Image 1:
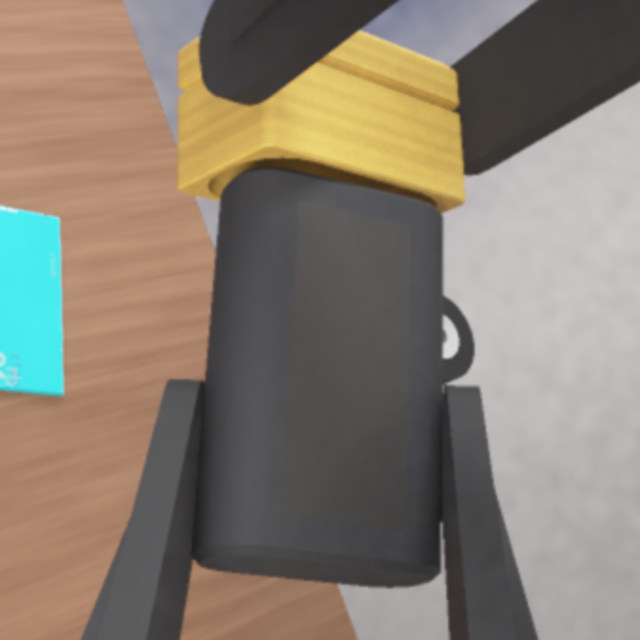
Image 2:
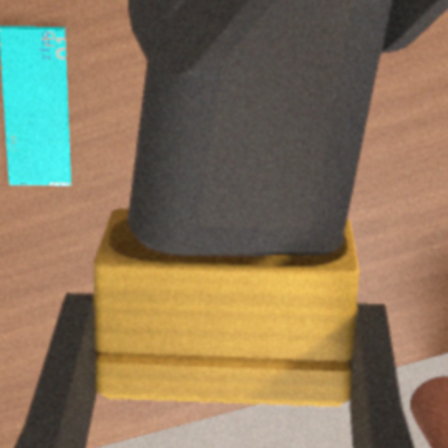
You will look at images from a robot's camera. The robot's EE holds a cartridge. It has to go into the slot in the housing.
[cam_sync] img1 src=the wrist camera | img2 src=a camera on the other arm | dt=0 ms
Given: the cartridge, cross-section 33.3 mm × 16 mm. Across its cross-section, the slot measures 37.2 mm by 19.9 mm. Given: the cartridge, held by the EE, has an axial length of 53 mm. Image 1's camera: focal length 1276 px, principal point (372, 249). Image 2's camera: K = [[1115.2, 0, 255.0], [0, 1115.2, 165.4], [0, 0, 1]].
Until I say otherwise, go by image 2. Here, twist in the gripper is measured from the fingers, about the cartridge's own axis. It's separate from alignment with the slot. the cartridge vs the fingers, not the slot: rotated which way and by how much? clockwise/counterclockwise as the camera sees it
clockwise, 24°

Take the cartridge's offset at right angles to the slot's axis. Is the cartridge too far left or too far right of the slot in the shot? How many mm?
Right, 1.1 mm

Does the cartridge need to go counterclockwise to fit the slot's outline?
No

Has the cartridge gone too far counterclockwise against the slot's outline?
Yes

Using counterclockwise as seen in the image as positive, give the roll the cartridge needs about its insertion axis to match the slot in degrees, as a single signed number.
-17

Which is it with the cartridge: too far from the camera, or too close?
Too close to the camera, 3.1 mm.

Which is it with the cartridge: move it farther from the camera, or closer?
Move it farther from the camera, 3.1 mm.

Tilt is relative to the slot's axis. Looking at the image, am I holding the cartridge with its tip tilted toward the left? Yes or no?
Yes

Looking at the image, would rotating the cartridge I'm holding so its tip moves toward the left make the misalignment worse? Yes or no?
Yes

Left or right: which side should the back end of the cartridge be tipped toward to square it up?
Left
